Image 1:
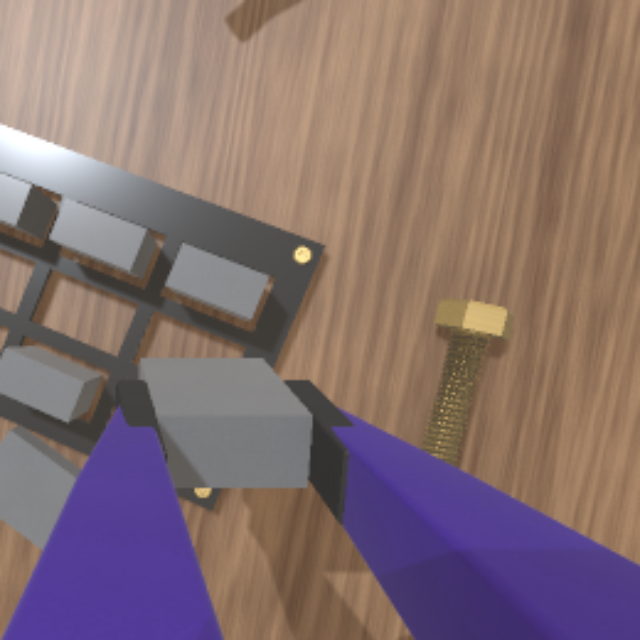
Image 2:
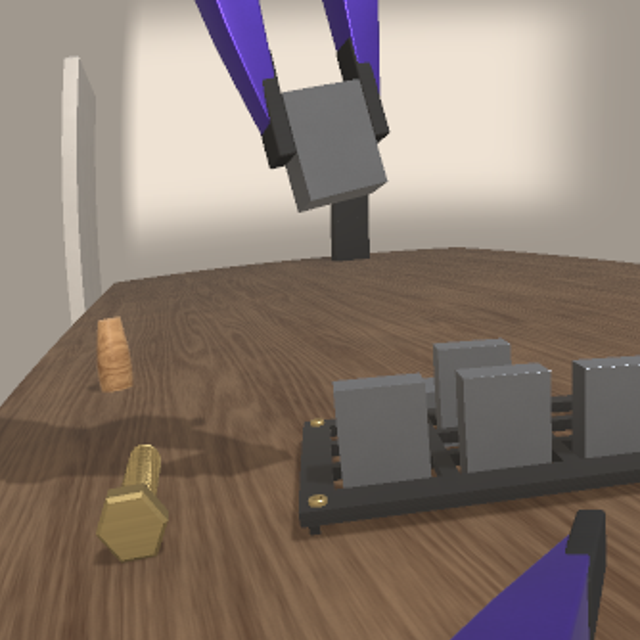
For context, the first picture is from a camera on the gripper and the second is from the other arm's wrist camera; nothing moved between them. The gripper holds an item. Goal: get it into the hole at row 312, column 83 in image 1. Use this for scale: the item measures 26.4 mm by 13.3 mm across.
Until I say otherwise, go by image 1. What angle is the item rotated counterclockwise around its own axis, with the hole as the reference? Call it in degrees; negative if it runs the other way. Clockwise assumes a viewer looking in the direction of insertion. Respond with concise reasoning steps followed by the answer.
Across its leading end, its midline runs from (139, 387) to (260, 387)
Matched to the hole, that would run from (143, 366) to (255, 408)
So it's rolled about 21° counterclockwise
Final answer: 21

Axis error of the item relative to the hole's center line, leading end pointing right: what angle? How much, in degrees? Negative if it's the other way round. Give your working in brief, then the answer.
Leading end at (200, 387)
30 mm back along its center line: (226, 439)
If it were straight, that would be at (195, 399)
The difference has a component of 30.9 px right
At about 5.71 px/mm, that's 30.9 / 5.71 = 5.4 mm
Its tail end leans asin(5.4 / 30) = 10° that way, so its leading end points left
Final answer: -10

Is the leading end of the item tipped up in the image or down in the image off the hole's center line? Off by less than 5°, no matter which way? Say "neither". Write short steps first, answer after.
Leading end at (200, 387)
30 mm back along its center line: (226, 439)
If it were straight, that would be at (195, 399)
The difference has a component of 40.4 px down in the image
At about 5.6 px/mm, that's 40.4 / 5.6 = 7.2 mm
Its tail end leans asin(7.2 / 30) = 14° that way, so its leading end points up in the image
Final answer: up

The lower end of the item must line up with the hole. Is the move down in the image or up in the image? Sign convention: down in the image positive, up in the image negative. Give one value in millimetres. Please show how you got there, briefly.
Leading end at (200, 387), hole at (83, 312)
Gap along the axis ≈ 81.5 mm
Pushed straight in, it lands at (206, 369)
Its miss has a component of 56.8 px down in the image
Scale that way ≈ 3.04 px/mm
Offset = 56.8 / 3.04 = 18.7 mm
Final answer: -18.7
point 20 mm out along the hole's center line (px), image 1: (71, 310)
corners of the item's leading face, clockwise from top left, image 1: (139, 358), (262, 358), (259, 416), (138, 416)
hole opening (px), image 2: (488, 435)
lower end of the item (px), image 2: (343, 196)
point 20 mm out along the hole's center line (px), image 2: (485, 378)
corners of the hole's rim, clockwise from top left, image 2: (437, 433), (526, 423), (541, 438), (446, 449)
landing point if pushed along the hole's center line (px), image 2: (357, 448)

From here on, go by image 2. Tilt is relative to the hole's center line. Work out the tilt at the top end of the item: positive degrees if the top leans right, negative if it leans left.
-16°
